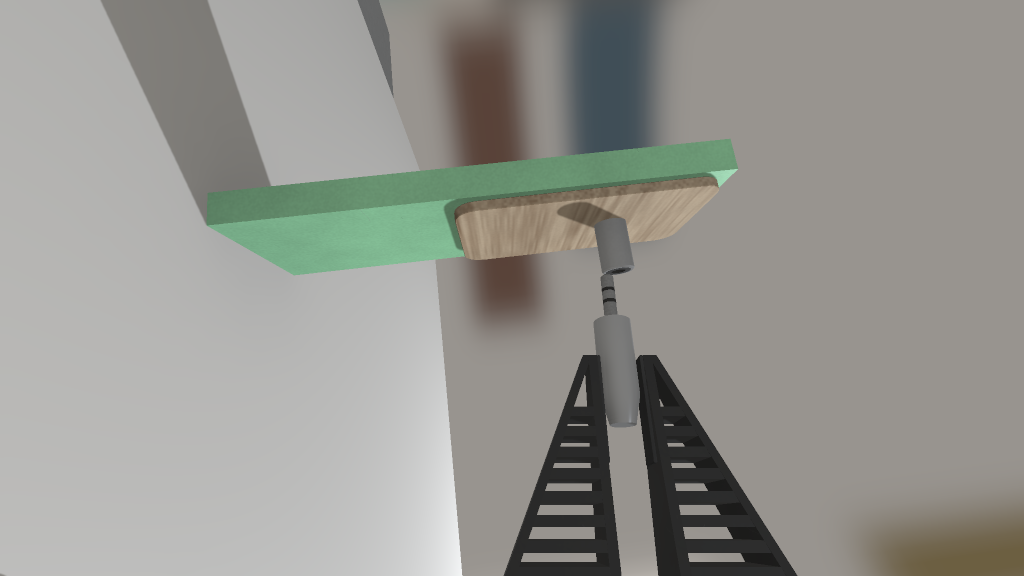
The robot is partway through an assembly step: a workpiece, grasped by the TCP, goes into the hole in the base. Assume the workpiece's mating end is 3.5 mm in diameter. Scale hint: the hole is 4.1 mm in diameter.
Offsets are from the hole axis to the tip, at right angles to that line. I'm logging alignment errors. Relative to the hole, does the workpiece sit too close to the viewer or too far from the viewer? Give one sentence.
It sits too close to the viewer.

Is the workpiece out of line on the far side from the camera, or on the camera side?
On the camera side, 9 mm.

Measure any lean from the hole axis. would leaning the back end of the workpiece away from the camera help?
yes

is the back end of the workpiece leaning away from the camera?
no

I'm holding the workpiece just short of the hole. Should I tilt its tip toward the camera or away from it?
Toward the camera.

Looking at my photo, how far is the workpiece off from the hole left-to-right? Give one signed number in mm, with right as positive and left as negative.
-3 mm

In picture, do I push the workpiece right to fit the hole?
Yes

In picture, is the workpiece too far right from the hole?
No

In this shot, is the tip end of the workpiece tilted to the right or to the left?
It's tilted to the right.

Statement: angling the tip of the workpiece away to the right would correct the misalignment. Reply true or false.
false
